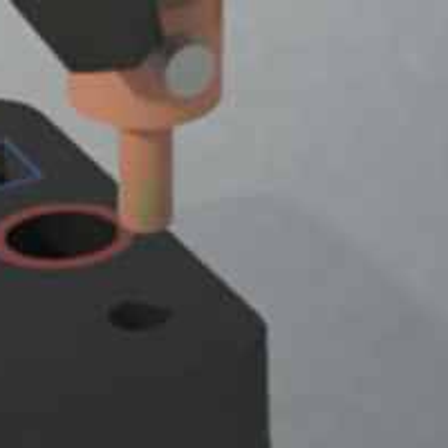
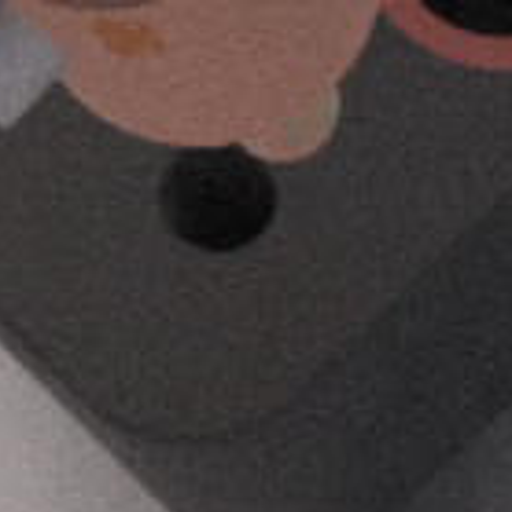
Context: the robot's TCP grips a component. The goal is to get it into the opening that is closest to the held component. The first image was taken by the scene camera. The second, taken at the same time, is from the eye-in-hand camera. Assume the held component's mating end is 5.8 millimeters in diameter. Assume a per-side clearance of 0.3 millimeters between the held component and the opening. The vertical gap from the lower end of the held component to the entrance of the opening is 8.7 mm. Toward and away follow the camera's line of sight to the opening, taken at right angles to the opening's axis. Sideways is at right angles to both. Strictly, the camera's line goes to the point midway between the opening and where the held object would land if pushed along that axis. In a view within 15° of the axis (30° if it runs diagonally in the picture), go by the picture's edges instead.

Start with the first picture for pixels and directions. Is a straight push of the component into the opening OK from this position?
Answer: No. Tilt the component's top 2 degrees to the left and 5 degrees further from the camera, pivoting on its tip. Shift the component 1 mm to the left and 5 mm nearer to the camera. Then slide it straight in.
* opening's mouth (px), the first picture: [139, 314]
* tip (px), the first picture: [146, 219]
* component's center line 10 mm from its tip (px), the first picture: [145, 134]
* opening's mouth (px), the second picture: [220, 194]
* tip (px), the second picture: [284, 108]
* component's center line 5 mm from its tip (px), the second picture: [259, 64]
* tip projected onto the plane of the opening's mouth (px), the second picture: [310, 184]
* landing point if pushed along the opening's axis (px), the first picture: [151, 293]
